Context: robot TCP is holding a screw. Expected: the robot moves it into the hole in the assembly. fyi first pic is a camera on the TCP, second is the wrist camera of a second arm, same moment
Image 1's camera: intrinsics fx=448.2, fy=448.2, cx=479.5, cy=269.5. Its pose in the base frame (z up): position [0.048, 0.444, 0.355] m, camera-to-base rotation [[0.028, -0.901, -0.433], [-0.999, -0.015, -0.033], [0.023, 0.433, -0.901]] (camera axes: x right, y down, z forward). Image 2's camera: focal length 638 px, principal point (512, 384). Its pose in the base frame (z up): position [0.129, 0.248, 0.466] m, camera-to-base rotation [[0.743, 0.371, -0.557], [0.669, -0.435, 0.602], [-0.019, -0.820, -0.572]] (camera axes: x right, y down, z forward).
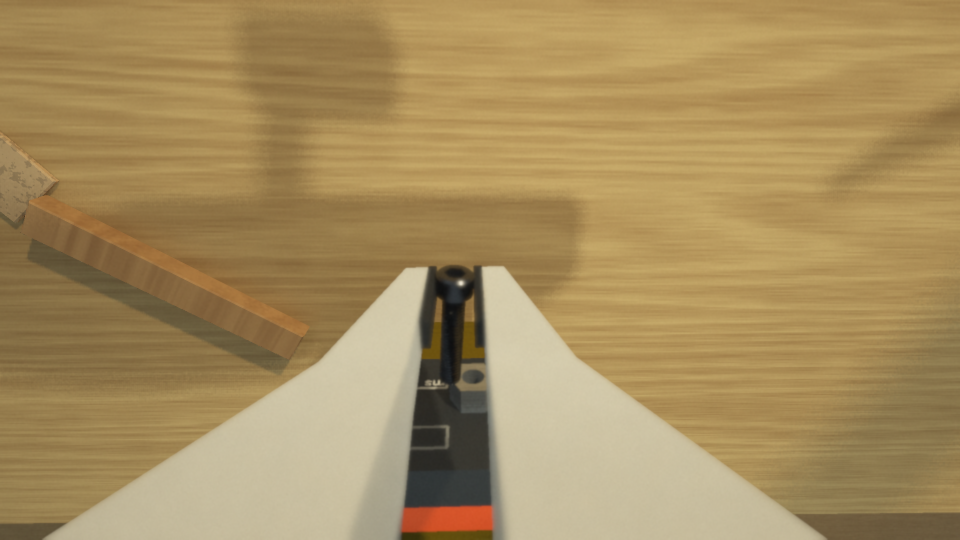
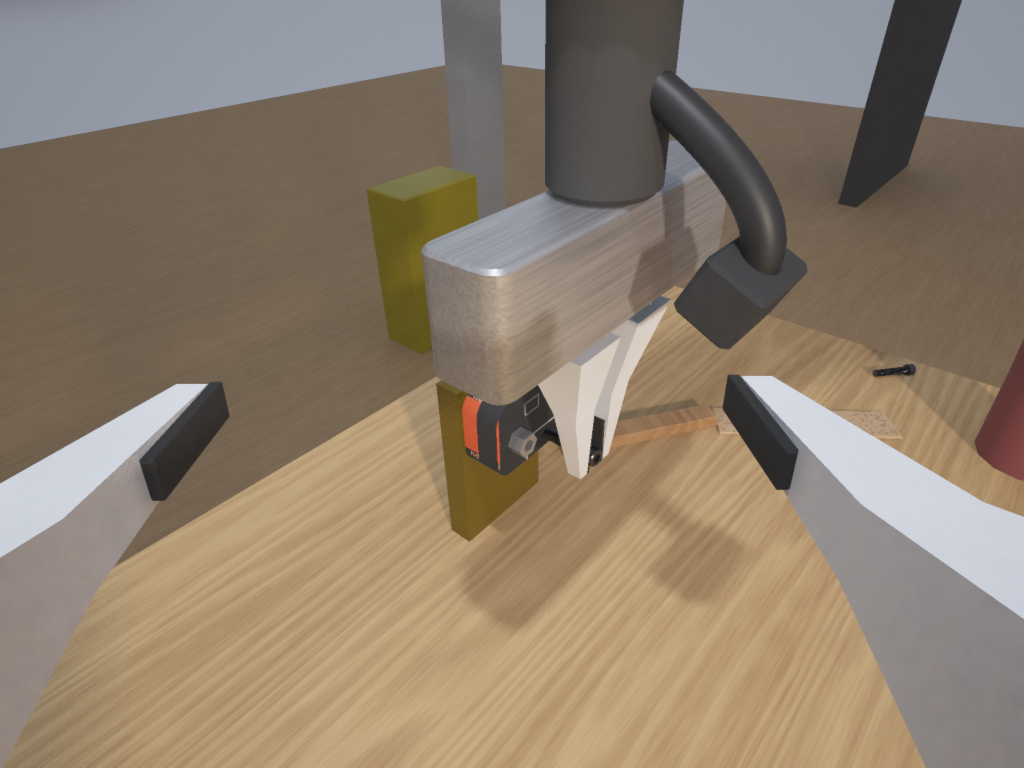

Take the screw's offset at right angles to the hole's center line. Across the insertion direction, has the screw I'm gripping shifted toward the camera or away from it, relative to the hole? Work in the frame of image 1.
It has shifted toward the camera.

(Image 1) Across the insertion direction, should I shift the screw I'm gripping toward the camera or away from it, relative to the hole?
I should shift it away from the camera.

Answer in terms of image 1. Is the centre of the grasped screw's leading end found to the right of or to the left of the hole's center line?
left

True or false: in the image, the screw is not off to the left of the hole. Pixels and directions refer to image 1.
False

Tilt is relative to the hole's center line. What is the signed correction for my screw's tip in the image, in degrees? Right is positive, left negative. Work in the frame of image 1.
4°

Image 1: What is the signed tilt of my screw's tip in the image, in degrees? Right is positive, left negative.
-4°

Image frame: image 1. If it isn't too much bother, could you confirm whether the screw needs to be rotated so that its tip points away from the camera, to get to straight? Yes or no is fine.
No

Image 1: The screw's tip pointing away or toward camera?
away
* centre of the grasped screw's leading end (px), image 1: (450, 377)
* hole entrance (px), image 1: (473, 376)
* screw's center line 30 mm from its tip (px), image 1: (454, 284)
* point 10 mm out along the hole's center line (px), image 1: (472, 348)
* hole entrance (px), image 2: (528, 445)
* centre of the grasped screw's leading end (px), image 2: (545, 432)
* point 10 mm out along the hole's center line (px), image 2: (543, 453)
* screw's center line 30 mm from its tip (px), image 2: (591, 456)
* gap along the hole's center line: 6.2 mm
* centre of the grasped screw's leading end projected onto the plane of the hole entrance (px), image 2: (536, 427)
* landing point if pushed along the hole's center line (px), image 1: (450, 395)
